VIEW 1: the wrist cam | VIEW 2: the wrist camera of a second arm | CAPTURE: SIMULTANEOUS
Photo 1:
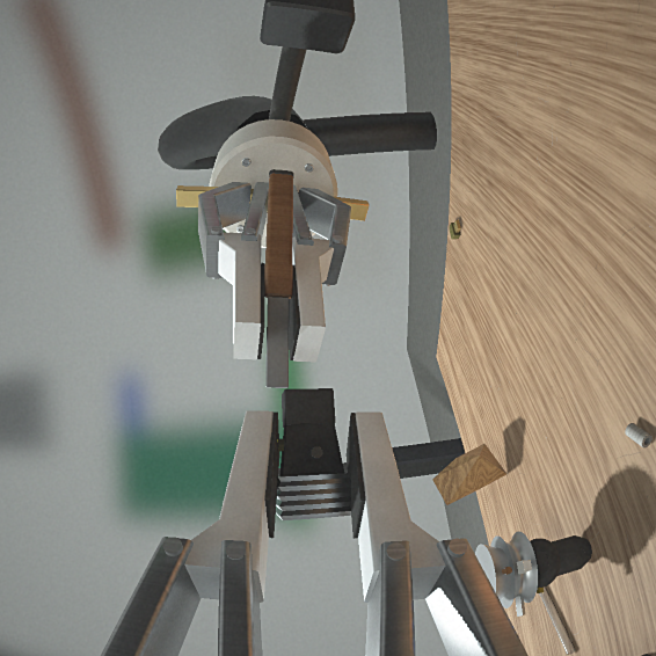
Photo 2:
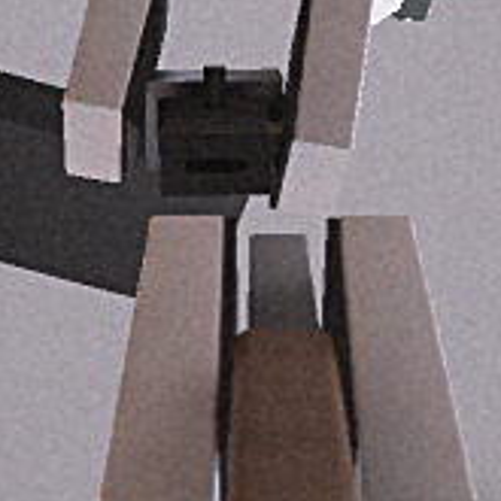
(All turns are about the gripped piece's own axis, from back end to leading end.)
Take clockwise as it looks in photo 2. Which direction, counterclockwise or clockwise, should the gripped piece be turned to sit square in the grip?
clockwise
